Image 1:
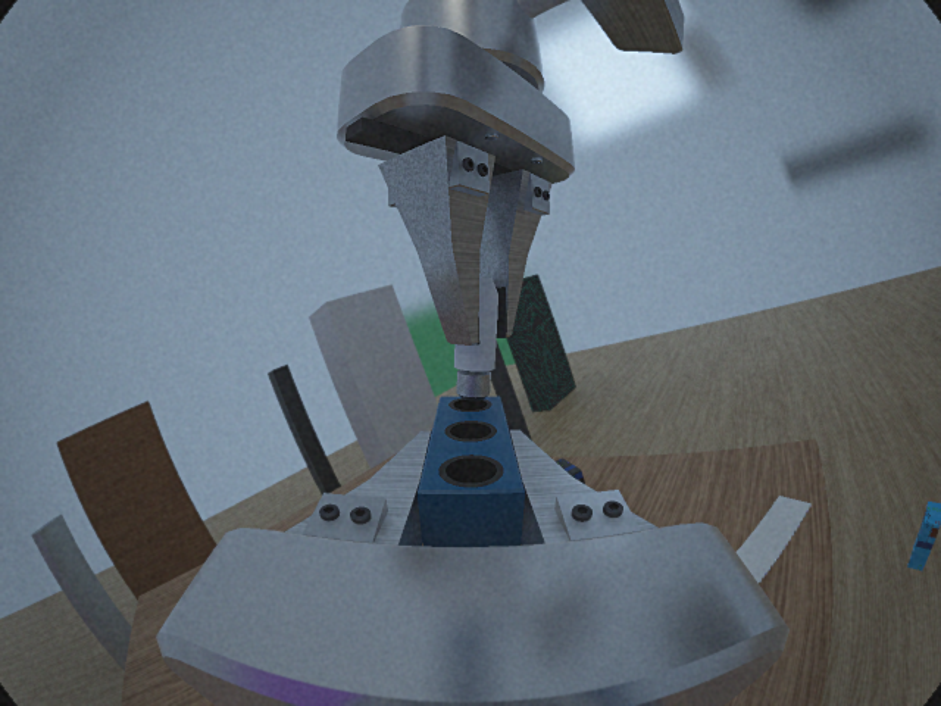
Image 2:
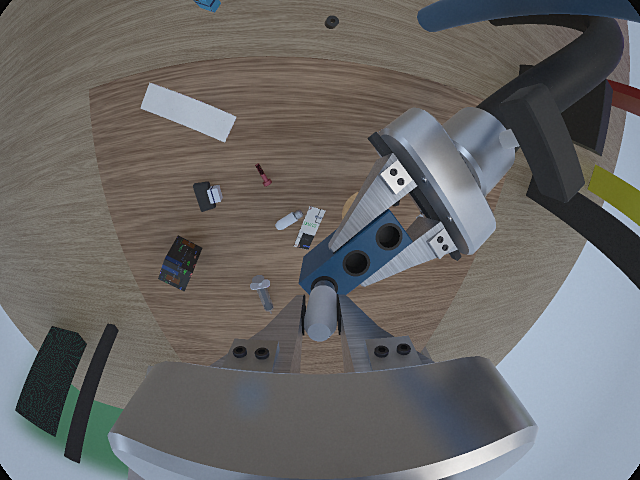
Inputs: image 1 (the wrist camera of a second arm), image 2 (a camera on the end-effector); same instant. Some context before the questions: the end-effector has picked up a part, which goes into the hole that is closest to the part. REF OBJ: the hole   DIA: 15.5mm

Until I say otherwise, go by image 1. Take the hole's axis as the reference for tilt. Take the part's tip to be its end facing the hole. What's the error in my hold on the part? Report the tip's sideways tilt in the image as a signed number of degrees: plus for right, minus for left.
-3.1°
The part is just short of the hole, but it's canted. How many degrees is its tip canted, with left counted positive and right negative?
+3.1°
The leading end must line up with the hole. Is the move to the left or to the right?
left
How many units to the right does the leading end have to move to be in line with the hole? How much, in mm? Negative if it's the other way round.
-1.2
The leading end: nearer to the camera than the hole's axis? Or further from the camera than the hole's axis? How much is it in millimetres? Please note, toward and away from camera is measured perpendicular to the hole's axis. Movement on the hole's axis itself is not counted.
1.0 mm nearer
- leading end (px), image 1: [472, 397]
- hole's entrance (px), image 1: [470, 404]
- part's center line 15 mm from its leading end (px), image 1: [474, 364]
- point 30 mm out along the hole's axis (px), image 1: [469, 339]
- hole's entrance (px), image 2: [324, 288]
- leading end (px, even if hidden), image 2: [324, 288]
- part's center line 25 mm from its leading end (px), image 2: [322, 305]
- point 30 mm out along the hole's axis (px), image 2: [325, 309]
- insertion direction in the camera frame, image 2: [0.00, -0.25, 0.97]
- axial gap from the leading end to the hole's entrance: 3.6 mm
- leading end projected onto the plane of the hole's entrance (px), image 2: [324, 286]
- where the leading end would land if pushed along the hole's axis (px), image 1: [473, 405]
